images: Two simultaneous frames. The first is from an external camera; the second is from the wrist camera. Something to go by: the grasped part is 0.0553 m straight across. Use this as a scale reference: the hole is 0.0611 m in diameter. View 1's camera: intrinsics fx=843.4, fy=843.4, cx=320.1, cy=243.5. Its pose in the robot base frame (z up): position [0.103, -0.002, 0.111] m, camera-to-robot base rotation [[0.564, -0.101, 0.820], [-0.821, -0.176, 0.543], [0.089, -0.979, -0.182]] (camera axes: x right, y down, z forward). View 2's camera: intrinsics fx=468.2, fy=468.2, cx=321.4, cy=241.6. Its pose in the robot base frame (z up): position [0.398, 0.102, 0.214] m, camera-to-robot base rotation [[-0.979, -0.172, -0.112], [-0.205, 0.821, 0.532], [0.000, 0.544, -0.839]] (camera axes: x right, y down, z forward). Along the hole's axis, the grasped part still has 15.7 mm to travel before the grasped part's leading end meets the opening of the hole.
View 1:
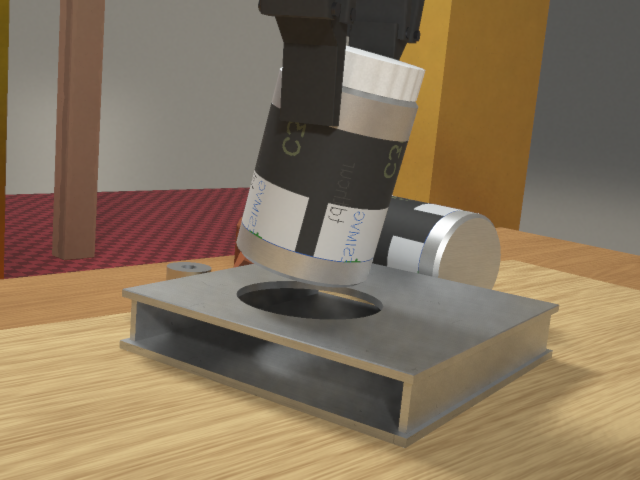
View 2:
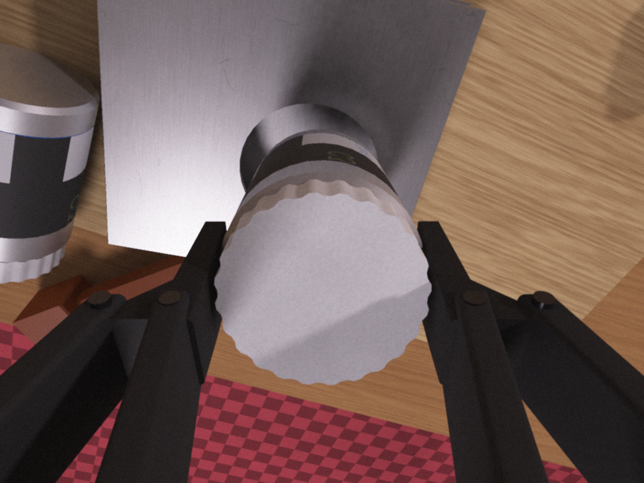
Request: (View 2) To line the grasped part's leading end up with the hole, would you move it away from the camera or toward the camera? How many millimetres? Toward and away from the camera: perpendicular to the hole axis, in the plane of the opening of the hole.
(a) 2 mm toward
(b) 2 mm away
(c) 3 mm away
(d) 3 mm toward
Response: d
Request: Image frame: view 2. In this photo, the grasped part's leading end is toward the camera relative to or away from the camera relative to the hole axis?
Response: away
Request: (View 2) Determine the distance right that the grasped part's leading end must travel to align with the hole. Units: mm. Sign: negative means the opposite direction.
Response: -5
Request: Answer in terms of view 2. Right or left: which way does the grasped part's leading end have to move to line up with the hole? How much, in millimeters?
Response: left, 5 mm
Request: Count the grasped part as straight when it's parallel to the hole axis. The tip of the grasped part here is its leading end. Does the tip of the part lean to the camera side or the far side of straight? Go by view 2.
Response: It leans to the far side, by 11°.
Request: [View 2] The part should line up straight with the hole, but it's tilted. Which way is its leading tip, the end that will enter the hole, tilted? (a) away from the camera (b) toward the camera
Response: a
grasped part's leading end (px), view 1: (301,262)
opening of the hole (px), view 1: (310,298)
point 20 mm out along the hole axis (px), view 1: (314,251)
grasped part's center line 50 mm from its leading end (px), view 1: (333,144)
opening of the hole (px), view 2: (309,172)
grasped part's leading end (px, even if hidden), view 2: (319,196)
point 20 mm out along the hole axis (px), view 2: (308,193)
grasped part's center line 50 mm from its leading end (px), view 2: (321,240)
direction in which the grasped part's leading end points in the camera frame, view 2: [-0.01, -0.37, 0.93]
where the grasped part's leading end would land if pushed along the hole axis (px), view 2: (319,179)
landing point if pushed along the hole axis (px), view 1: (298,299)
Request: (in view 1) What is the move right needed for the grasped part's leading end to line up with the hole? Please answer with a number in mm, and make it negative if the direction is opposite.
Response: 5
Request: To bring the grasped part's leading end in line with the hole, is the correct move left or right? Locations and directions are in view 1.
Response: right
